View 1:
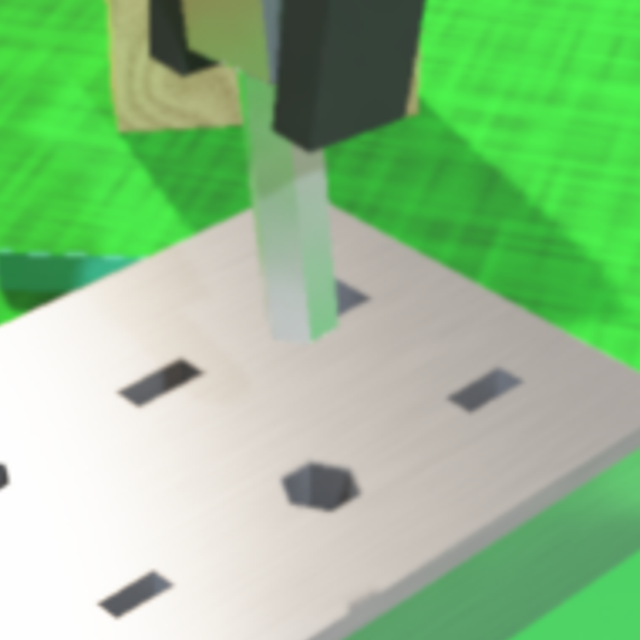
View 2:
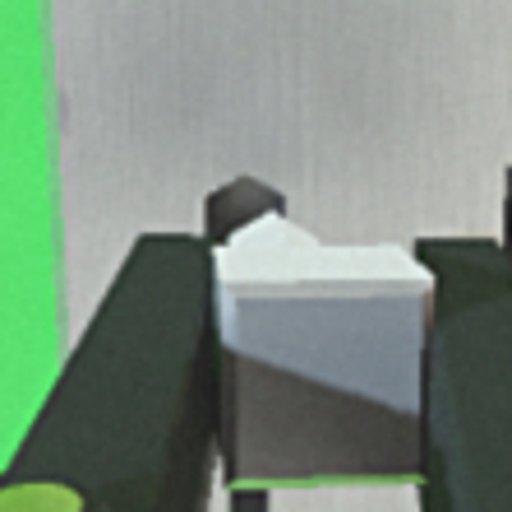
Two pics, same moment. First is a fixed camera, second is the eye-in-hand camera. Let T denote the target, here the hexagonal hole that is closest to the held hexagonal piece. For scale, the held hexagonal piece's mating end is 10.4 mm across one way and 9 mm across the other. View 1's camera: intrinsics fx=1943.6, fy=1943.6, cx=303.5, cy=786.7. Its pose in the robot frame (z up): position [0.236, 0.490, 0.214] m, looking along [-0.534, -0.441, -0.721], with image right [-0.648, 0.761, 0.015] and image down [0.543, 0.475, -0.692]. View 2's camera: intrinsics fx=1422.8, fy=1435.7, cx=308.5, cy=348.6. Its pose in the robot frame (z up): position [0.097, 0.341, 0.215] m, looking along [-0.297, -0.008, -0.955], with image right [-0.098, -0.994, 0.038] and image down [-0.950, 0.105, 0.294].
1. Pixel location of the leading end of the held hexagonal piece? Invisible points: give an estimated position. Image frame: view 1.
(301, 325)
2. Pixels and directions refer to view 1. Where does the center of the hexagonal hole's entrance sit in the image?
(320, 485)
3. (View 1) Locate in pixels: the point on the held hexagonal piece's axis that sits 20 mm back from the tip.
(288, 193)
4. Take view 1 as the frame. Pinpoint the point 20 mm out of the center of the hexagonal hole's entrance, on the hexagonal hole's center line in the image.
(323, 369)
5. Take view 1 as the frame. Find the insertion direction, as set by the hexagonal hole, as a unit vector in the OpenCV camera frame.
[-0.01, 0.69, 0.72]
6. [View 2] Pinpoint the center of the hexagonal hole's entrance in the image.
(244, 221)
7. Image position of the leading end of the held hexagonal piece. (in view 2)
(271, 260)
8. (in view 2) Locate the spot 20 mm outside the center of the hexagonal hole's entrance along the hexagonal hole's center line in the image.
(244, 259)
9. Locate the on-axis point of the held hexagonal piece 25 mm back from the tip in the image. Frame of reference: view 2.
(290, 302)
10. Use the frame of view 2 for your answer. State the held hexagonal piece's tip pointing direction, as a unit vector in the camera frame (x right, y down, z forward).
[-0.09, -0.21, 0.97]
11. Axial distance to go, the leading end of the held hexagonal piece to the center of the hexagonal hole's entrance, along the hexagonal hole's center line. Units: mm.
26.2 mm
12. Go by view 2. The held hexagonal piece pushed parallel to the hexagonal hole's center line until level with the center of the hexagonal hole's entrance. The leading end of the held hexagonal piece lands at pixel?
(268, 210)
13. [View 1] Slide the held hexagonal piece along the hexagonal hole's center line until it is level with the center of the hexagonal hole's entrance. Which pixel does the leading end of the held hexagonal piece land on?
(299, 480)
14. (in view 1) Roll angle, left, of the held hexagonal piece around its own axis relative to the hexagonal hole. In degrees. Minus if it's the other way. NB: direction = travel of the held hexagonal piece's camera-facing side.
1
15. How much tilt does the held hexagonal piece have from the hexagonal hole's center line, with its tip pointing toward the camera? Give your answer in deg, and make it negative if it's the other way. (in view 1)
-1
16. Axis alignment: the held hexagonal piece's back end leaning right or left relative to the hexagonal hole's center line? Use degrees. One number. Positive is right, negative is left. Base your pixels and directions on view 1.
-6
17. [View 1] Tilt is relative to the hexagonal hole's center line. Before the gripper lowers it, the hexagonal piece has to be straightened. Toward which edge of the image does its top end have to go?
Right
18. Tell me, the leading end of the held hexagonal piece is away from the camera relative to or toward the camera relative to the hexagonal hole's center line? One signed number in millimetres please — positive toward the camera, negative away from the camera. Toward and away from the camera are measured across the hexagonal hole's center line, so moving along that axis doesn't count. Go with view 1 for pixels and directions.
-1.1
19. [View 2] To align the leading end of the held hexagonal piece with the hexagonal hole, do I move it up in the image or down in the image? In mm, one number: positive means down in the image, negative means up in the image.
1.5
